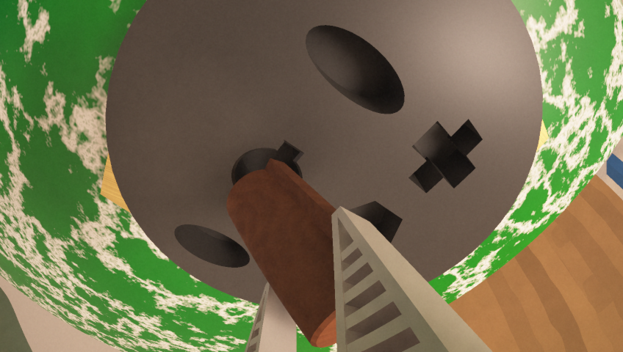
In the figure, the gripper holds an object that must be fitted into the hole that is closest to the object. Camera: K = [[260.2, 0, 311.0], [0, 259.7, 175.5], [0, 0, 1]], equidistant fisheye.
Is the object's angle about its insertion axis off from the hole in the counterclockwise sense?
Yes.
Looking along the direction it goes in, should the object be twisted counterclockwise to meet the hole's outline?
No.
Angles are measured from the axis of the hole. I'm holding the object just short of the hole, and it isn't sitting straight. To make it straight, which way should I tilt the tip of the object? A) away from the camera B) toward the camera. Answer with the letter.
B
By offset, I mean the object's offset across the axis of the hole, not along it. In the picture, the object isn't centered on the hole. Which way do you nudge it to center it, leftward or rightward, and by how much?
Rightward, 2.1 mm
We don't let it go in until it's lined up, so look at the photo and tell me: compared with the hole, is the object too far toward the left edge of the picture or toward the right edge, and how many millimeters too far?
Toward the left edge, 2.1 mm
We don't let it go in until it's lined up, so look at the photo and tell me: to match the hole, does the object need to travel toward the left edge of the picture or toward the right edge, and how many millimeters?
Toward the right edge, 2.1 mm
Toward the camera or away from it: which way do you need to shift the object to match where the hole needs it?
Toward
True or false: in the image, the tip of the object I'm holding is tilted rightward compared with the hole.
False
